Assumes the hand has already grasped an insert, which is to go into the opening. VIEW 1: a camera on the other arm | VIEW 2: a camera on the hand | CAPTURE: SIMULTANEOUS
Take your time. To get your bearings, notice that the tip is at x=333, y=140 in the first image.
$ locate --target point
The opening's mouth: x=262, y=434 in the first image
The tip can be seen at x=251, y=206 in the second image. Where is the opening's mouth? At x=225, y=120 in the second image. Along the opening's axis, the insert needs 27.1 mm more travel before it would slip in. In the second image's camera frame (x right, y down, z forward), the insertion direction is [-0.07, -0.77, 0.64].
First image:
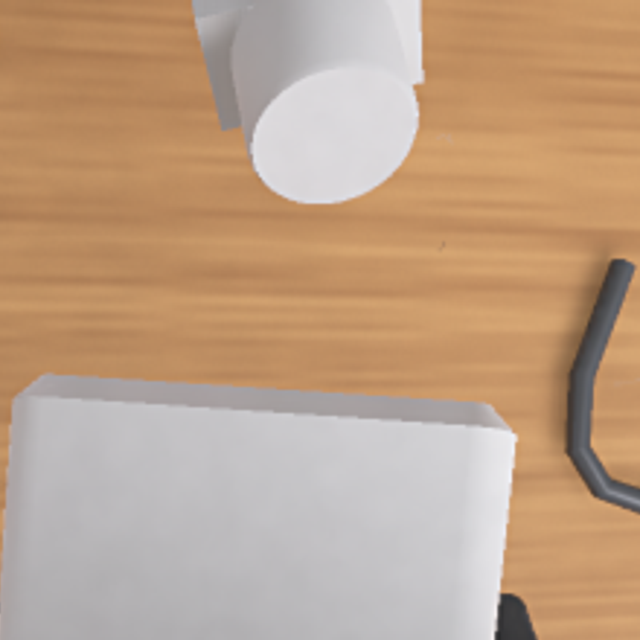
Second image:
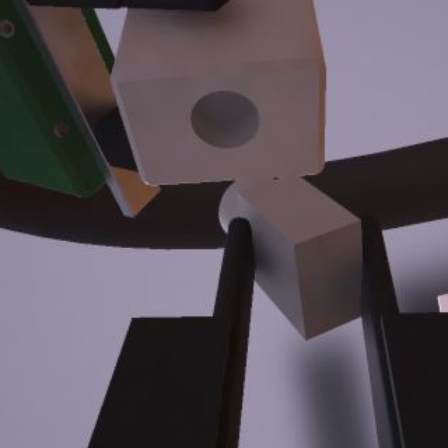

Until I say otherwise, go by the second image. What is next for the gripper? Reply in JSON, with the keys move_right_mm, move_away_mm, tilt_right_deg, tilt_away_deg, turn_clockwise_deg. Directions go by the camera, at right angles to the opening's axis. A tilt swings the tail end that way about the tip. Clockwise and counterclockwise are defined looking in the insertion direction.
{"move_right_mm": -5.8, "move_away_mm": -2.7, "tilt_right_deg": -22, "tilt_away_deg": 21, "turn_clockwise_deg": 0}
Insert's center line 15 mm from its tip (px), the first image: x=307, y=22
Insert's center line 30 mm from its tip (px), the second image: x=319, y=270
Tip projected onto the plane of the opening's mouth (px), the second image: x=249, y=130
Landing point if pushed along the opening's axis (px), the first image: x=305, y=445
